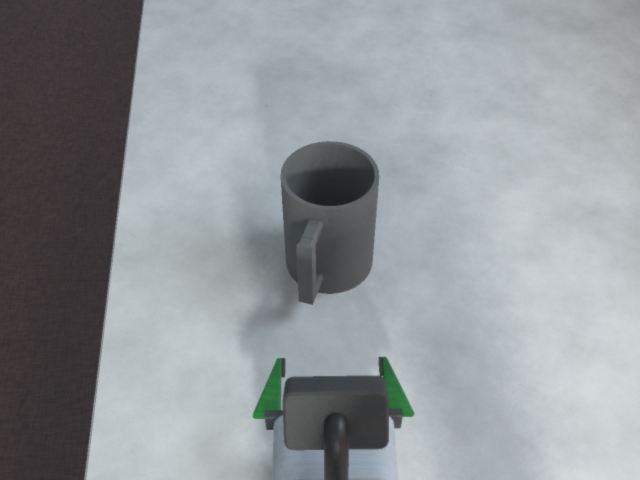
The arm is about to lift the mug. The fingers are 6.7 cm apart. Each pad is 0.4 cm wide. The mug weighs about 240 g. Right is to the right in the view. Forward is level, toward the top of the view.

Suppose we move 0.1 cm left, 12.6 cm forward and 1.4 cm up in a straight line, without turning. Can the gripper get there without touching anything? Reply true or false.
false
